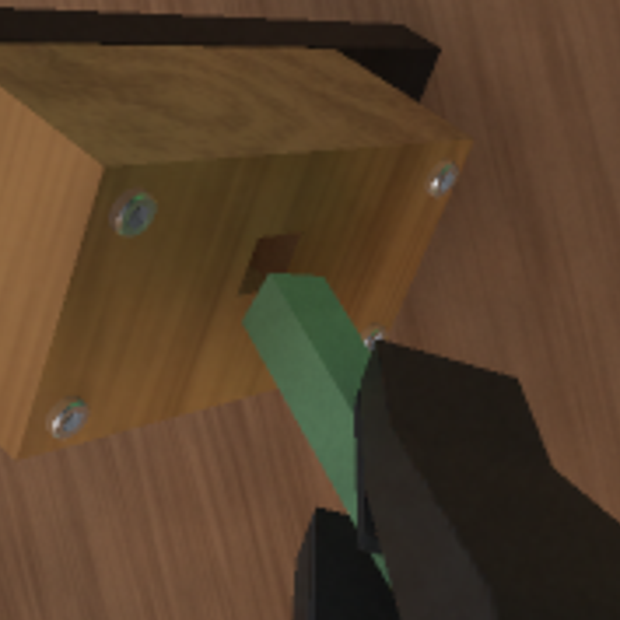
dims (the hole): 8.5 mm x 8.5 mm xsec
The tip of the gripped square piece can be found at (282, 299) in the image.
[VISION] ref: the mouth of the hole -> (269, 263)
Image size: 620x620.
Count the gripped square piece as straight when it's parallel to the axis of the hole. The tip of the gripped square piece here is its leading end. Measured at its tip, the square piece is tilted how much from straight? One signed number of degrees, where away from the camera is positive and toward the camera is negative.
+10°

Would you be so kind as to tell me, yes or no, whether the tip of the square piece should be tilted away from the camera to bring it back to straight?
No

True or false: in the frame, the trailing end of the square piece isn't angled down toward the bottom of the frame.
False

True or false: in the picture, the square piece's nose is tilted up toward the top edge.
True

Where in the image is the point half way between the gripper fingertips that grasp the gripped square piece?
(403, 473)

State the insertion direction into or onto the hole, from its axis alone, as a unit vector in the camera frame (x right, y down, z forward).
[-0.70, -0.57, 0.43]

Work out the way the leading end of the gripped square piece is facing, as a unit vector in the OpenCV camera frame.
[-0.42, -0.73, 0.54]

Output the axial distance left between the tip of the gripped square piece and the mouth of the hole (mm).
4.6 mm

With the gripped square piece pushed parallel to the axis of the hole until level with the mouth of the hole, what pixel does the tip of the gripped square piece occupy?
(257, 279)

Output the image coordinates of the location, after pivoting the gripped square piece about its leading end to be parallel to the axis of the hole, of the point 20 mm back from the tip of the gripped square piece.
(397, 388)
